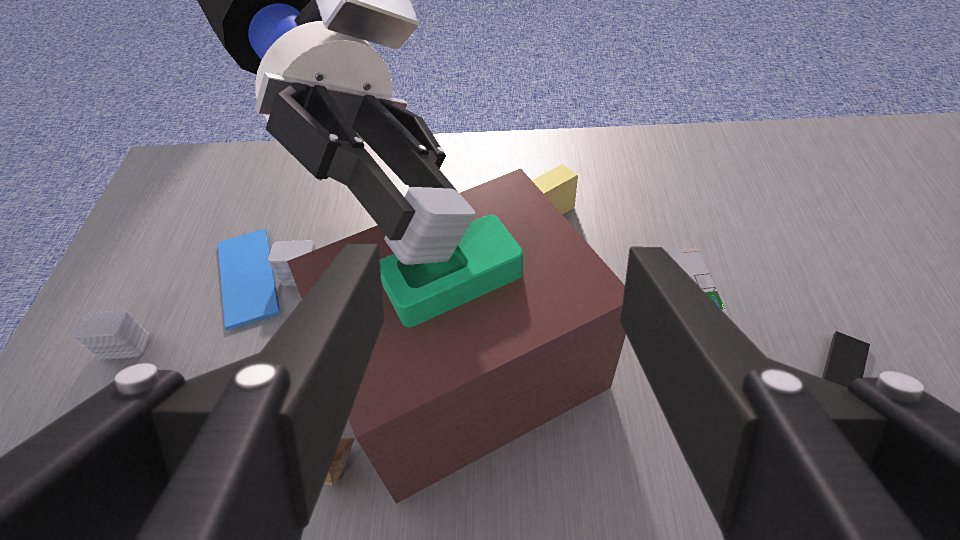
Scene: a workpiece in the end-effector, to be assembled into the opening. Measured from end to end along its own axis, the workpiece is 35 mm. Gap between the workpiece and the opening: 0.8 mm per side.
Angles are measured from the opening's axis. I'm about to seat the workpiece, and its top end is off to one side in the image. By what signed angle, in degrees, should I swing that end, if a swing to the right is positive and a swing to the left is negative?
-33.5°
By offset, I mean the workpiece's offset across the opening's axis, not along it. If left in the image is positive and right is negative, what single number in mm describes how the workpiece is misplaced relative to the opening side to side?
+6.9 mm
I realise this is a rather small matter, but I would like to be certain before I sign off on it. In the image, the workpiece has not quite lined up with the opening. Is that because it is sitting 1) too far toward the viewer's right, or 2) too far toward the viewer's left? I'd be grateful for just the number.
2
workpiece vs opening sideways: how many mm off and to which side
6.9 mm, left
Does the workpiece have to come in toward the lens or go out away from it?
in
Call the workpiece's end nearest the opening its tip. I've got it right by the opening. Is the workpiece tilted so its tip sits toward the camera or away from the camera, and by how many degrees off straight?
Tip toward the camera, 8.6°
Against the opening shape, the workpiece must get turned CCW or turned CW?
CW
